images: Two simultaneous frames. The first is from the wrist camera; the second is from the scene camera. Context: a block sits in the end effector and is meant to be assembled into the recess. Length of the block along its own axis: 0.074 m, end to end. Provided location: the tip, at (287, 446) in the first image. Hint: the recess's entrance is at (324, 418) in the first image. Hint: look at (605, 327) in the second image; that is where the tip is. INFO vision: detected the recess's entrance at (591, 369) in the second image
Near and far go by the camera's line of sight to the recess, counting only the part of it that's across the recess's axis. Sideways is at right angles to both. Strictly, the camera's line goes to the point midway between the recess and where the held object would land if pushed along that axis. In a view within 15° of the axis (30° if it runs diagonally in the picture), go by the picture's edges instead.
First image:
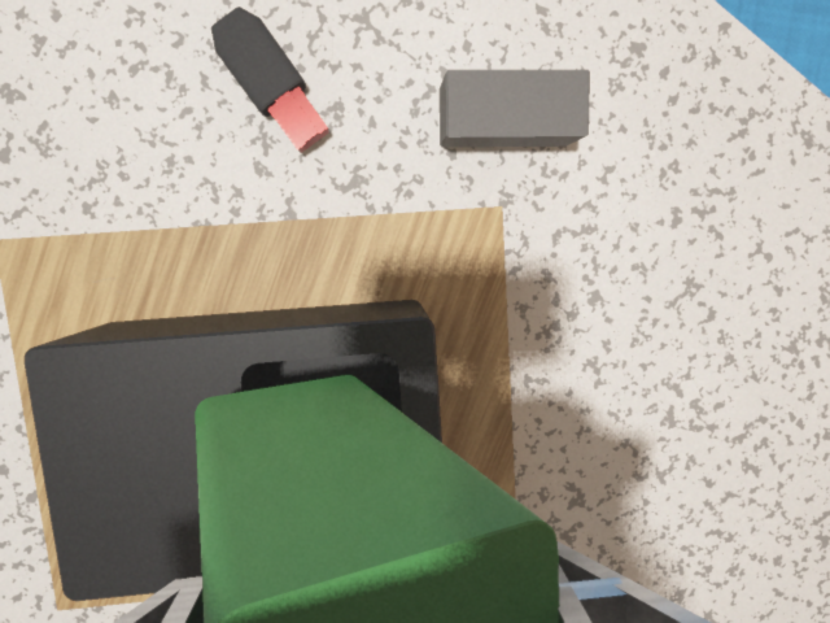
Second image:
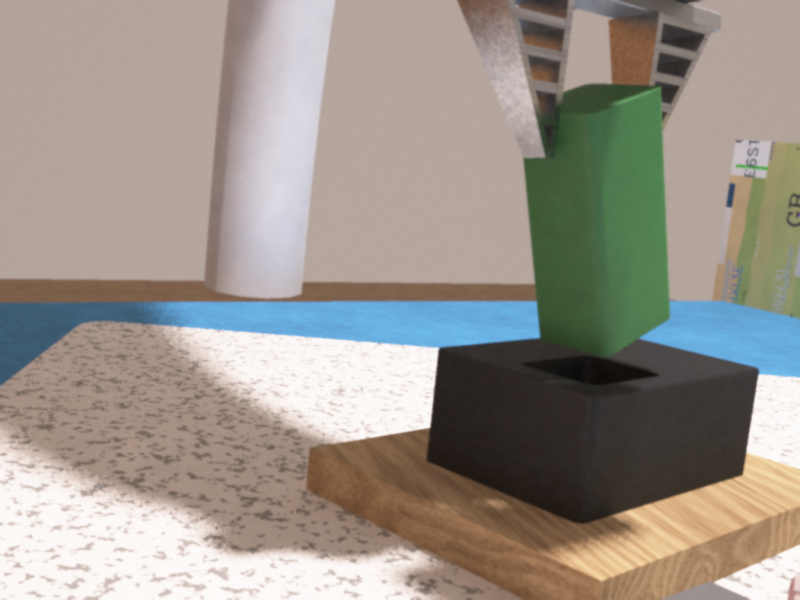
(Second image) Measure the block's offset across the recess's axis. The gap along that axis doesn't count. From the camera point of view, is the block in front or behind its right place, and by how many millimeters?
Behind, 6.8 mm
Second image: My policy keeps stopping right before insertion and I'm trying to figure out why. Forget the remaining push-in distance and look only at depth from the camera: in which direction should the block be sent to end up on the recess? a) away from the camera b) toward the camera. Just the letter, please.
b
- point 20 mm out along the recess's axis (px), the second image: (599, 307)
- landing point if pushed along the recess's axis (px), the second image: (600, 366)
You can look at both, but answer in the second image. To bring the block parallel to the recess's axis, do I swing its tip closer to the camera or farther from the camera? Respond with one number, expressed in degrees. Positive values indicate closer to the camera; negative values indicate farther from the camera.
15
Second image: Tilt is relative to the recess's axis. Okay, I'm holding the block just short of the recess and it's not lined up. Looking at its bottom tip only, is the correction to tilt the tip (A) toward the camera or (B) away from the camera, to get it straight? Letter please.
A
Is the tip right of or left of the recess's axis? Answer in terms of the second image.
right
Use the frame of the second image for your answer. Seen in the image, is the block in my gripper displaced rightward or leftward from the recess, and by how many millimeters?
Rightward, 2.7 mm
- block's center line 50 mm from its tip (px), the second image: (595, 177)
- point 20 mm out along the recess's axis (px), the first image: (315, 449)
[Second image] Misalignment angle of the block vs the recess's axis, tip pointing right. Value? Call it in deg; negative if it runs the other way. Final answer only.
10
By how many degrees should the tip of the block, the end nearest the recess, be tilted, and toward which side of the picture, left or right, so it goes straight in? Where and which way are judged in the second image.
10° to the left
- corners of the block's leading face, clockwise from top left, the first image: (193, 399), (360, 372), (369, 487), (209, 526)
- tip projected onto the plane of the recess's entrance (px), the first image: (295, 427)
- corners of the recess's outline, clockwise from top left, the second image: (515, 363), (588, 354), (665, 375), (594, 386)
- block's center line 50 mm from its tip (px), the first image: (346, 563)
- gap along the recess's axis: 12.8 mm
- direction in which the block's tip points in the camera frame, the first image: [-0.38, -0.10, 0.92]
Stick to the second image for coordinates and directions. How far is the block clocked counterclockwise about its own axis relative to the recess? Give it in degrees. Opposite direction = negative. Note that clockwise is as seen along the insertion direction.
0
